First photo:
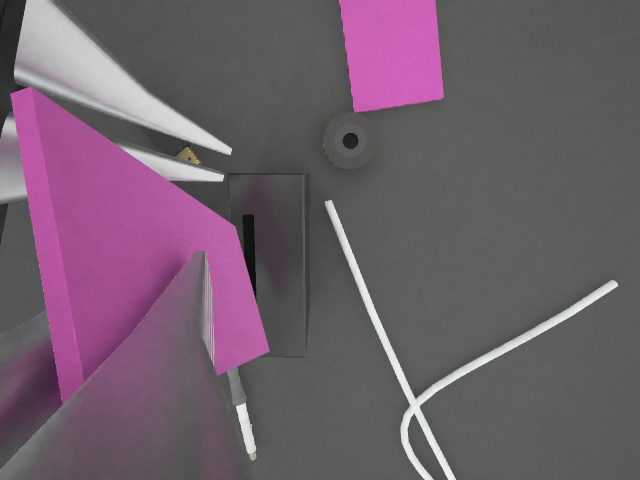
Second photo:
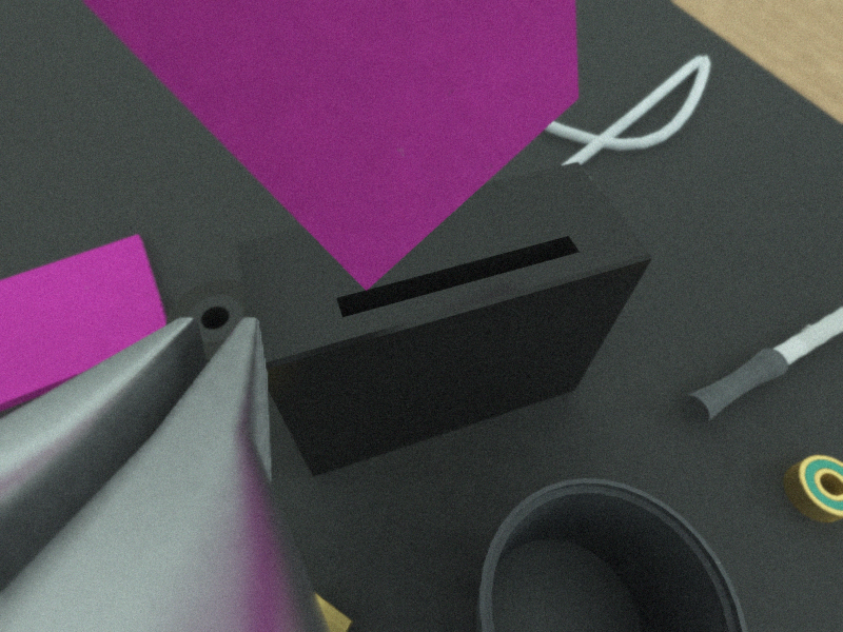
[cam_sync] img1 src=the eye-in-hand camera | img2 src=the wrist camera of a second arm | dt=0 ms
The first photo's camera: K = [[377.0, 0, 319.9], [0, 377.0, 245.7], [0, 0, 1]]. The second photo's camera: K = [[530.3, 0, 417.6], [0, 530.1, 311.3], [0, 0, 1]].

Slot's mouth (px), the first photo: (250, 273)
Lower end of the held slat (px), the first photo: (248, 288)
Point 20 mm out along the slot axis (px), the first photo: (241, 286)
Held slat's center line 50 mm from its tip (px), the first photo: (195, 277)
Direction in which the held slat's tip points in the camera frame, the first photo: [0.10, 0.17, 0.98]
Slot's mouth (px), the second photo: (462, 274)
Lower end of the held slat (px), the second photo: (467, 189)
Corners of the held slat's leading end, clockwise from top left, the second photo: (355, 279), (564, 90), (578, 99), (366, 291)
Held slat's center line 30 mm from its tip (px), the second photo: (419, 63)
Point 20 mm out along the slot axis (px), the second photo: (470, 206)
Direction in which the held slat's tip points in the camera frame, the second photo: [0.29, 0.35, 0.89]
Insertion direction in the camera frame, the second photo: [-0.01, 0.56, 0.83]
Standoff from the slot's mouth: 21 mm
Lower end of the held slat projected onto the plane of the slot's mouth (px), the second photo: (458, 263)
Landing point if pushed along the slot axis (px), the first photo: (256, 274)

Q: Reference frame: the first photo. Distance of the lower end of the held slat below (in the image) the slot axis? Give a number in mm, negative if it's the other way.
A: 0

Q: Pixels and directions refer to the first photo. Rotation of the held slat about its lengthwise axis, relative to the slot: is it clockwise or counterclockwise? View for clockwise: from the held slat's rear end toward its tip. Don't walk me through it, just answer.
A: Counterclockwise

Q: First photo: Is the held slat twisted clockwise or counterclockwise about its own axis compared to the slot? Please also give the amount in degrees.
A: Counterclockwise, 18.5°

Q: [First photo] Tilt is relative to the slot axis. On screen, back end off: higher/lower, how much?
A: Higher, 20.6°

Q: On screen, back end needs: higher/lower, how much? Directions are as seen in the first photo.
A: Lower, 20.6°

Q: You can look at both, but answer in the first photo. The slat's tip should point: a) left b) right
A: a

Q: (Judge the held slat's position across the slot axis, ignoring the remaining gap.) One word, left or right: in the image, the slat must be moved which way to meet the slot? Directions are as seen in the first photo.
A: left

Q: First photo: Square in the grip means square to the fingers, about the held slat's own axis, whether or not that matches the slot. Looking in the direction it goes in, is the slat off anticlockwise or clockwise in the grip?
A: anticlockwise

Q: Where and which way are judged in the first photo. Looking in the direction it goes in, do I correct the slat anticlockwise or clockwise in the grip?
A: clockwise

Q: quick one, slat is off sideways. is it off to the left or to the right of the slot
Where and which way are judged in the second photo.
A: to the left

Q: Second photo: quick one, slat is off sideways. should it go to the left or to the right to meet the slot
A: to the right

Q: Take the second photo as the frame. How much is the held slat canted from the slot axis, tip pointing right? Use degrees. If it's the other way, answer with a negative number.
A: 15.7
